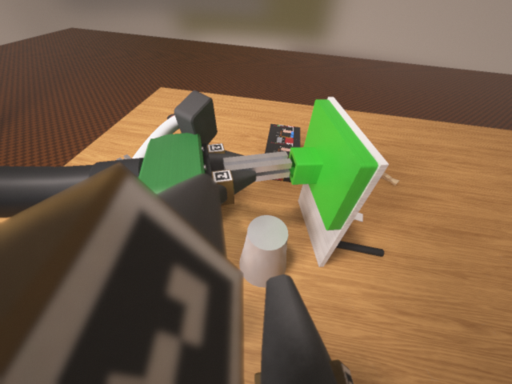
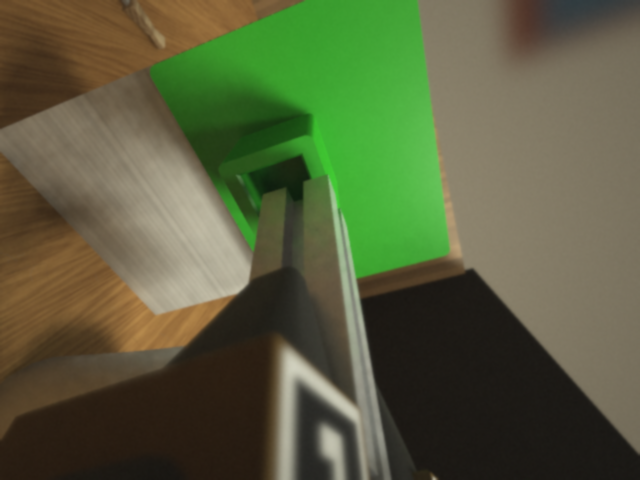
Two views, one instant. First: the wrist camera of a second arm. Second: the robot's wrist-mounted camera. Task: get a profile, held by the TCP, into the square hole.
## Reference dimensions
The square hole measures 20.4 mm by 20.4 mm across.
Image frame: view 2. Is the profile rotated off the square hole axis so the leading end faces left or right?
left
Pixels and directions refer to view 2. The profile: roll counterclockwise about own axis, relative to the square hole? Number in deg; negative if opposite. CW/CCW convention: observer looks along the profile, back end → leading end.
0
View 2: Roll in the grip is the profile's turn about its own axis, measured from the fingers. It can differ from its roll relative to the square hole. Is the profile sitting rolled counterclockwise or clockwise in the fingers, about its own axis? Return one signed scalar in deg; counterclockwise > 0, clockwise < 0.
-7
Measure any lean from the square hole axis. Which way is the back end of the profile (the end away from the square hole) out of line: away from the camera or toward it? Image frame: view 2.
Away from the camera
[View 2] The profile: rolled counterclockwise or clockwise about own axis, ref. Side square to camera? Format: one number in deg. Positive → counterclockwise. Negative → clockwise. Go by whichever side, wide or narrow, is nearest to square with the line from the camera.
19
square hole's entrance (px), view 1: (291, 166)
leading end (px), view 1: (287, 164)
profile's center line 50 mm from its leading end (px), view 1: (242, 169)
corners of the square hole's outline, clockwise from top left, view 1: (291, 153), (295, 165), (292, 179), (288, 167)
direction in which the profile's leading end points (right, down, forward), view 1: [0.97, -0.14, 0.21]
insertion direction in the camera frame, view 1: [0.99, -0.05, 0.12]
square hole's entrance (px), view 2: (282, 195)
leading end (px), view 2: (306, 210)
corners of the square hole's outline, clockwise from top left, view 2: (239, 176), (300, 156), (322, 212), (266, 228)
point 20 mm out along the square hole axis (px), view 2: (274, 228)
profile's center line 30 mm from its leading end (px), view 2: (308, 286)
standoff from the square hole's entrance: 0.70 cm
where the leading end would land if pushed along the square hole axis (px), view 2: (307, 200)
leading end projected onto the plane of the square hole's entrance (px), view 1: (293, 164)
